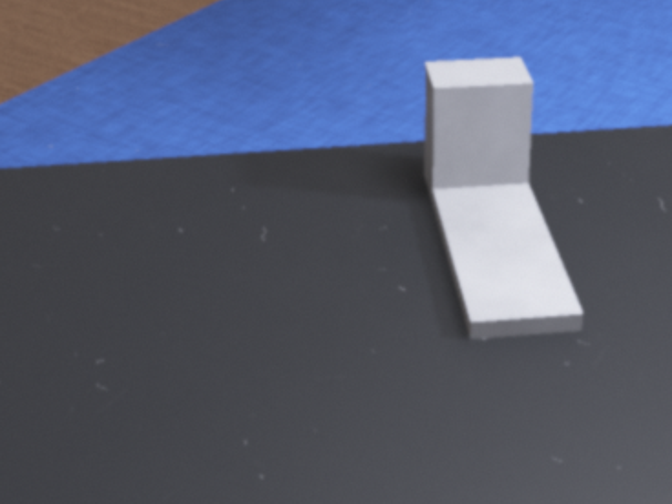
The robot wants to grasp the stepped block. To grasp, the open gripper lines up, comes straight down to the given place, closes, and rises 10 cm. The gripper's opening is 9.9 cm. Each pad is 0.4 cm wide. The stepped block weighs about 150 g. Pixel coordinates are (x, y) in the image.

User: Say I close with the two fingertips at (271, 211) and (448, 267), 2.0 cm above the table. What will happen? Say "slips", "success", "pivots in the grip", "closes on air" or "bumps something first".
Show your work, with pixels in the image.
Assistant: Way in: clear.
Between the pads: nothing. They close 7.5 cm to the side of it.
Answer: closes on air
